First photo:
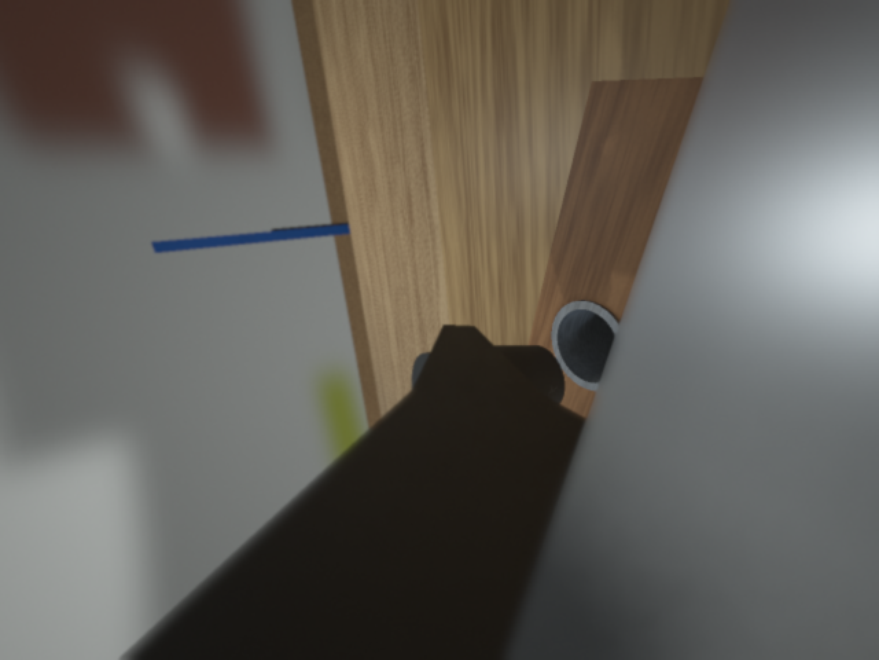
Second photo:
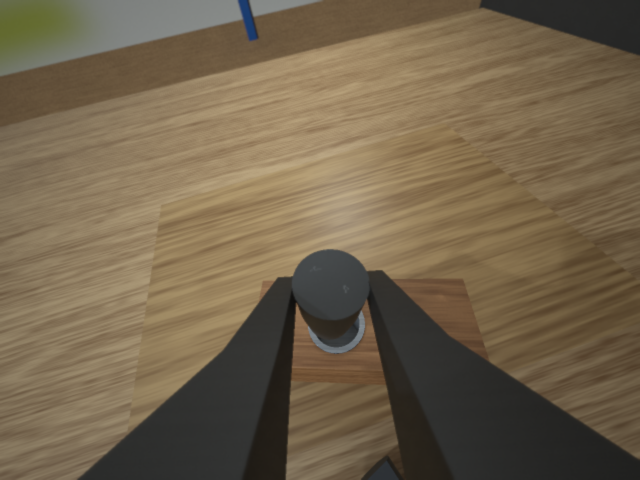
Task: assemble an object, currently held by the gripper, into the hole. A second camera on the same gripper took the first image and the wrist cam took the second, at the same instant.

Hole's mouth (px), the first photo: (585, 346)
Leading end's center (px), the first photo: (539, 377)
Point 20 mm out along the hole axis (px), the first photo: (535, 362)
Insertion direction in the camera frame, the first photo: [0.89, -0.21, 0.40]
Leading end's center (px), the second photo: (329, 316)
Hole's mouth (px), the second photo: (336, 322)
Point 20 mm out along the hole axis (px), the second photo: (332, 308)
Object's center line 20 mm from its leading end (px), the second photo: (329, 298)
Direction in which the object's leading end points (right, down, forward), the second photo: [0.02, 0.59, 0.81]
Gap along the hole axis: 22.0 mm
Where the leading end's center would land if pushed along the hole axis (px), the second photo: (333, 331)
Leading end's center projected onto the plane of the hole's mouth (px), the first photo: (595, 357)
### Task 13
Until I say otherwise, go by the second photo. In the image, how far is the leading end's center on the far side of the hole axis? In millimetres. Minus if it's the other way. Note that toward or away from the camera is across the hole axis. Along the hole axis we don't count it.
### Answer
-4.0
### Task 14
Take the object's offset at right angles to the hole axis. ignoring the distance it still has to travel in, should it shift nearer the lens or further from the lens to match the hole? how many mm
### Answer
further from the lens, 4.0 mm
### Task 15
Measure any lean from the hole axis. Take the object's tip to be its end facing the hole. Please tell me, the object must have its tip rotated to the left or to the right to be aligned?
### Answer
To the right.
